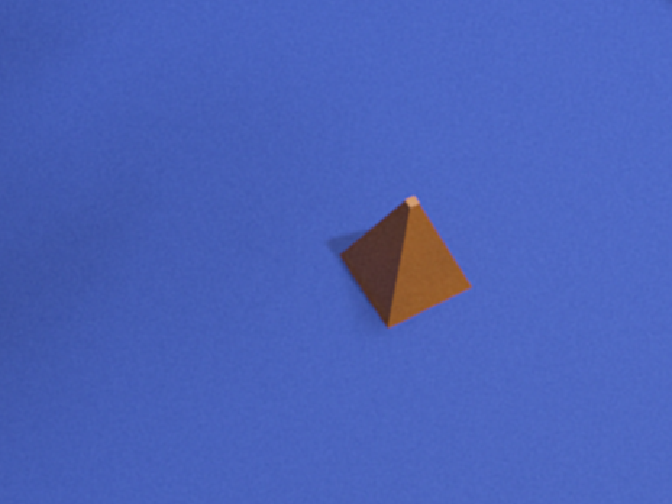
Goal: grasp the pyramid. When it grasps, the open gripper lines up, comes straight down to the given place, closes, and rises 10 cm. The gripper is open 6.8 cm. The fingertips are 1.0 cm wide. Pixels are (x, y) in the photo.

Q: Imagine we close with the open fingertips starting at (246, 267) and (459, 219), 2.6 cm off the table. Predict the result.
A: It's held firmly, and lifts cleanly.
